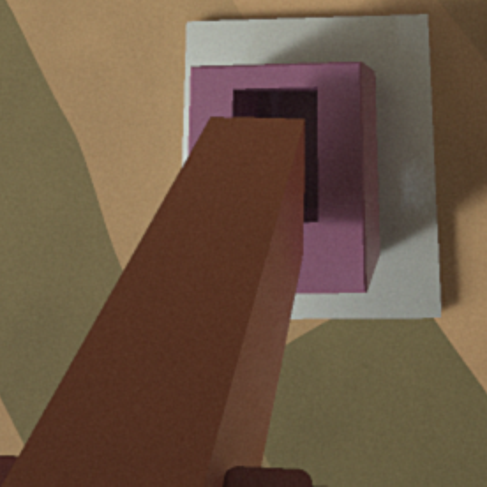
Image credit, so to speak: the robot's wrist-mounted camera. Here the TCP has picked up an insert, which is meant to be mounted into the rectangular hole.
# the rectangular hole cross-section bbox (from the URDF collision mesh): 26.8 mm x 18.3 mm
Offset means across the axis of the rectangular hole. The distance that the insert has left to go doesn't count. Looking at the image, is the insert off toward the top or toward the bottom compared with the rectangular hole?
It's off toward the bottom of the image.
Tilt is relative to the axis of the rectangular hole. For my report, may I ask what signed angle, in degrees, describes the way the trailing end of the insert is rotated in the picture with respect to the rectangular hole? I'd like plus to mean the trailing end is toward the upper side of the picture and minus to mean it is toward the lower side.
-20°
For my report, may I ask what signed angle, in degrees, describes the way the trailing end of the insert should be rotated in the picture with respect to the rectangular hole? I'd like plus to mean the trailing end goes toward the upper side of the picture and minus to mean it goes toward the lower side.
+20°
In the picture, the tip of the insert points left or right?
left
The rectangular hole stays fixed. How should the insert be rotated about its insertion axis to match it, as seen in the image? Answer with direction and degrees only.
counterclockwise 3 degrees
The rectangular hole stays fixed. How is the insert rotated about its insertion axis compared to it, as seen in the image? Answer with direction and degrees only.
clockwise 3 degrees
